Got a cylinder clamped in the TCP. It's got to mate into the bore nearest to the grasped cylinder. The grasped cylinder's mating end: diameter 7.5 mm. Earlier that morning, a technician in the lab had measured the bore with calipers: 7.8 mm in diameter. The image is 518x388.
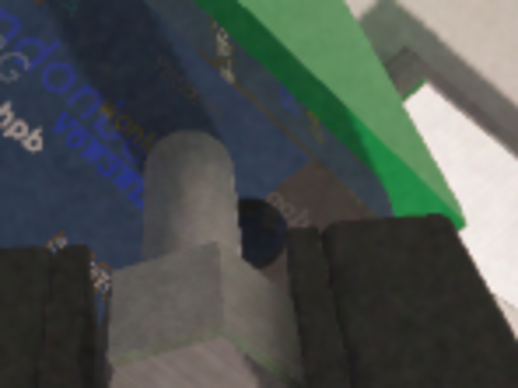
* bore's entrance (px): [244, 235]
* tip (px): [188, 170]
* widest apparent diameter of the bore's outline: 89 px
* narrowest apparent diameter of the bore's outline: 75 px
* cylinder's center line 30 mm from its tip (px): [195, 361]
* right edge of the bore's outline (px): [288, 231]
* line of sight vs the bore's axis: 31°
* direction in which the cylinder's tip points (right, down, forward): [-0.07, -0.39, 0.92]

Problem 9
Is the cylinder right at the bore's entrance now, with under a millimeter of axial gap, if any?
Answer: yes
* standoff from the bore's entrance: 0.4 mm
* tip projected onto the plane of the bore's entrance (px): [188, 168]
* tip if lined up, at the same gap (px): [244, 237]

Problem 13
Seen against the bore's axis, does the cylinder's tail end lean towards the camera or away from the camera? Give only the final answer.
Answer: towards

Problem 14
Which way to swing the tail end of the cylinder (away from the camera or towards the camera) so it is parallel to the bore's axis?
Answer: away

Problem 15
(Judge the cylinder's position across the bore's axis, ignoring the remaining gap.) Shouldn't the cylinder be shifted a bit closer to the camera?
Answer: No

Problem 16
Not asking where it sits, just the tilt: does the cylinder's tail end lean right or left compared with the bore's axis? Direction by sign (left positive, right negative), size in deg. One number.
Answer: 0

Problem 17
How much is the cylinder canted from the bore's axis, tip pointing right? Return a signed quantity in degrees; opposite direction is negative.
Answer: 0
